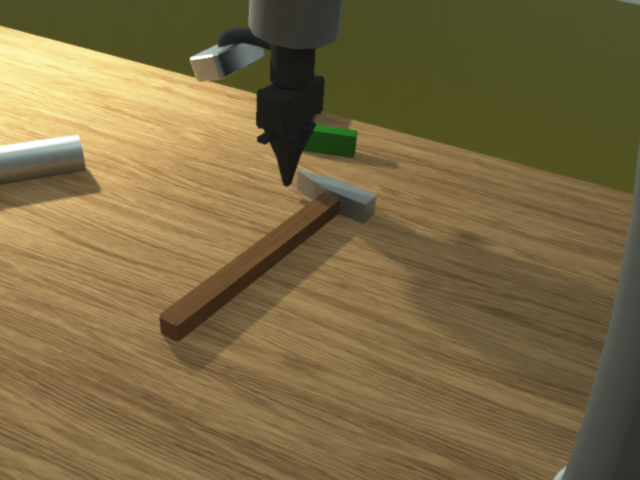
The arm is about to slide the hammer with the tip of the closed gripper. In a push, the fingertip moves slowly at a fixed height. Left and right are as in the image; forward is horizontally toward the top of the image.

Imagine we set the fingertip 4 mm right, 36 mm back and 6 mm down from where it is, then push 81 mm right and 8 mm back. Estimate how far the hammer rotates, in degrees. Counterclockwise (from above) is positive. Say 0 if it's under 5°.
47
